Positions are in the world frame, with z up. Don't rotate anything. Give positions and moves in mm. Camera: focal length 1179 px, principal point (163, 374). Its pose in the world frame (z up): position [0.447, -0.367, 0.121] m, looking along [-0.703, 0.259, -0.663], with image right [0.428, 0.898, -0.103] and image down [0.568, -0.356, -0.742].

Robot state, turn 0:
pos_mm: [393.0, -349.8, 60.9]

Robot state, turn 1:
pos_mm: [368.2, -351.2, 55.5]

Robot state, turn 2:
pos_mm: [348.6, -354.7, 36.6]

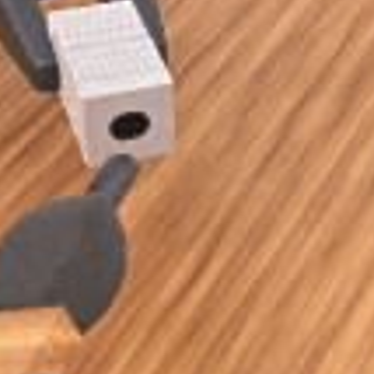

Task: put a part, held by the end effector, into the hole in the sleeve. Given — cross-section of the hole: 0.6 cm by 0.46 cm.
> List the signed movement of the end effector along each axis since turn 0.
[-44.4, -4.9, -24.3]

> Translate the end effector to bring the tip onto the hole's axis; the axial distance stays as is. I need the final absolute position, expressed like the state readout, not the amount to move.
[349.2, -351.9, 37.8]
